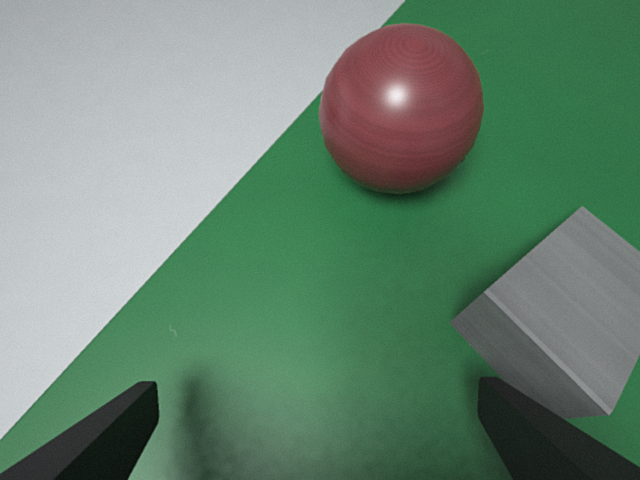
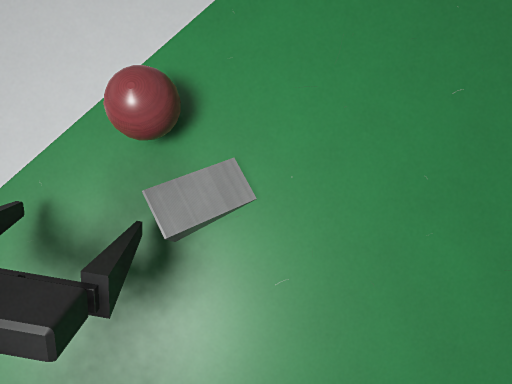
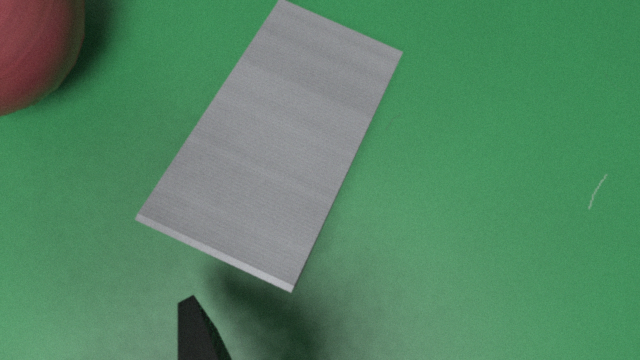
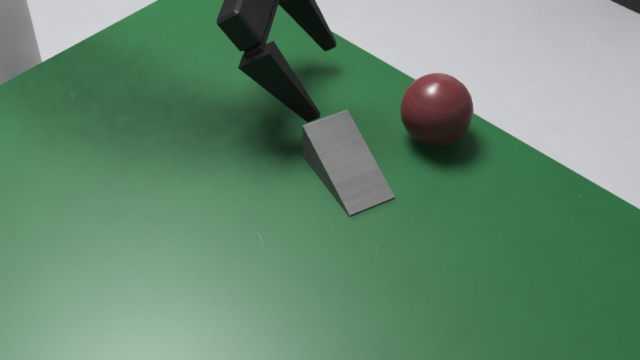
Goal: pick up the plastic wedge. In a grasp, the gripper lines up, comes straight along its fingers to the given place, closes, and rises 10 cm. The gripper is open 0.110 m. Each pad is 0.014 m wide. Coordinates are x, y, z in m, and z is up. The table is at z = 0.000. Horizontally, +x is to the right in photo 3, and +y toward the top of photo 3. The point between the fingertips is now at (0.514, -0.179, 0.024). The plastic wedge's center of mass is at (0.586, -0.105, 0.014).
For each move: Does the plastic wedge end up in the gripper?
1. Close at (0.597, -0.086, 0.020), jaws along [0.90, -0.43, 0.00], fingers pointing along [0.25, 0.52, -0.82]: Yes
